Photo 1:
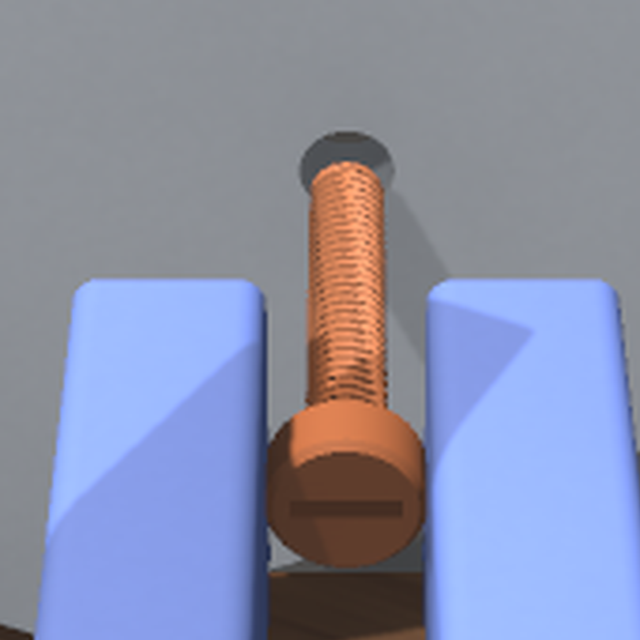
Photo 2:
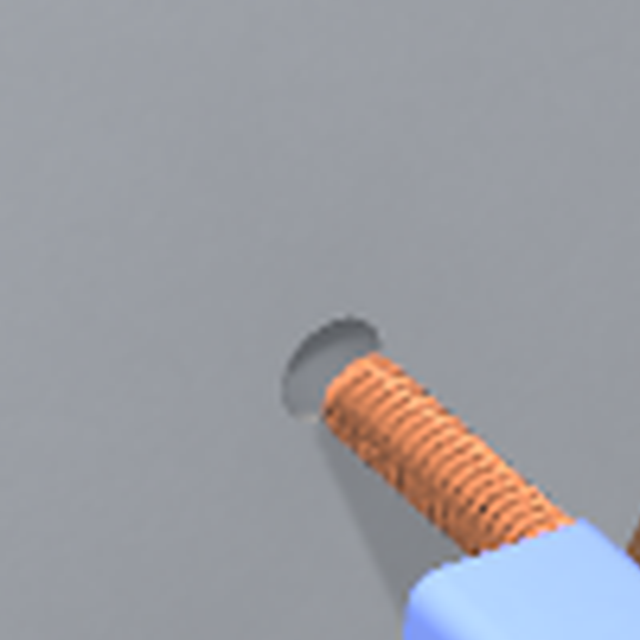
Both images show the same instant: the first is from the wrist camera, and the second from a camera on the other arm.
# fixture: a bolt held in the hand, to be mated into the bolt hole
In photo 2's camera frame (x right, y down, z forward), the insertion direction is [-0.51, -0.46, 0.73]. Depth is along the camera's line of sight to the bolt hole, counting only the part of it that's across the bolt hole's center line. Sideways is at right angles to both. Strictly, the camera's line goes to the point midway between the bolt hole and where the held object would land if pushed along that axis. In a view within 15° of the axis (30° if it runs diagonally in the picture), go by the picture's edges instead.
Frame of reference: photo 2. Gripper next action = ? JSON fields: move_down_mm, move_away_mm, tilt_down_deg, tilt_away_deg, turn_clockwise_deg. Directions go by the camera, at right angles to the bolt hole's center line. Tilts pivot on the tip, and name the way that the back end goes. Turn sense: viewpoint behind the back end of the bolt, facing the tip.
{"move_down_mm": 0.0, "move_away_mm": 0.0, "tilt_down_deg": 0, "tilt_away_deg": 0, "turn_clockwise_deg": 0}
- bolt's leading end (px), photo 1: (347, 191)
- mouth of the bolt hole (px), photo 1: (346, 171)
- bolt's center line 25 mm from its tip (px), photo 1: (346, 484)
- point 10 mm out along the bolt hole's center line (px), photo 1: (346, 278)
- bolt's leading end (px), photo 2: (358, 393)
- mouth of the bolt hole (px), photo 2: (331, 369)
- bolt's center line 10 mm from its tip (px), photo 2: (499, 520)
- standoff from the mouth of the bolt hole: 2.0 mm
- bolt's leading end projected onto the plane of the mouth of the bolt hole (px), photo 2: (331, 369)
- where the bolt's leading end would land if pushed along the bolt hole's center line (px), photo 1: (346, 171)
